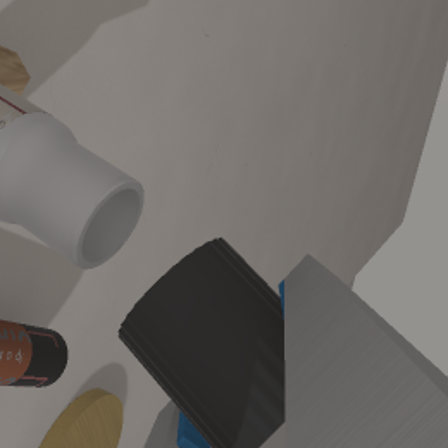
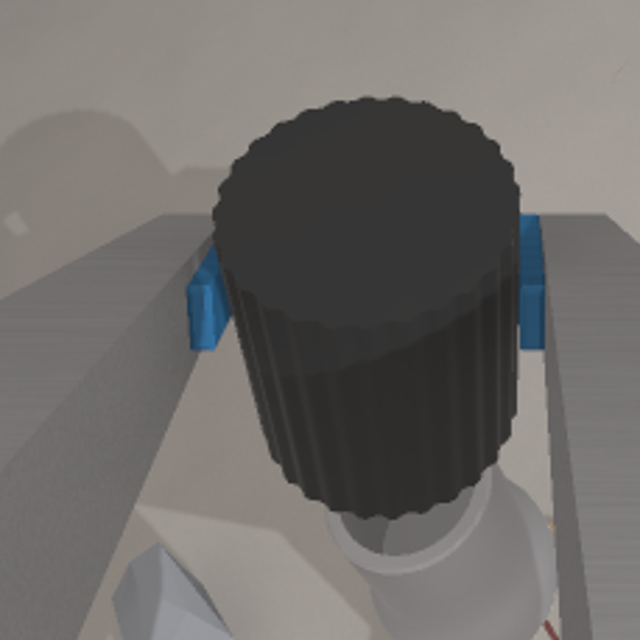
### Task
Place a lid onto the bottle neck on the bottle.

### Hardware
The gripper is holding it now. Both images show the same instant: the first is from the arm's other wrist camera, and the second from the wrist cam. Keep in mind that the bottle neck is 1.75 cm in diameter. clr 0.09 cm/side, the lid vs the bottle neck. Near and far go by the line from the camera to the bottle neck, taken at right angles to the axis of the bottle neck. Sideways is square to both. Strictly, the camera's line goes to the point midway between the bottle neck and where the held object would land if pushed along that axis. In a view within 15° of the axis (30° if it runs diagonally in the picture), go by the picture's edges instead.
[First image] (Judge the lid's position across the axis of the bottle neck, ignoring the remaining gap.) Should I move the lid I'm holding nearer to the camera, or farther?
I should move it nearer.
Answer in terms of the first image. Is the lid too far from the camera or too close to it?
Too far from the camera, by 2 mm.
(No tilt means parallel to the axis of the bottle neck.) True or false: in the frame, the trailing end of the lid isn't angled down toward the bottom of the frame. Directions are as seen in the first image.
False
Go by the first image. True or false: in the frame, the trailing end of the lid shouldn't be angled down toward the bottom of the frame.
True
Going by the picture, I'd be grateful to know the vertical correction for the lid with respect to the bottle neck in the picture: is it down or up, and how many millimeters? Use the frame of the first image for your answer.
Up, 3 mm
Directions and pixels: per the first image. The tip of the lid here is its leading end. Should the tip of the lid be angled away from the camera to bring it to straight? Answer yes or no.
yes
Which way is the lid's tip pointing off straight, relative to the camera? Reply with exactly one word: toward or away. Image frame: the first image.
toward
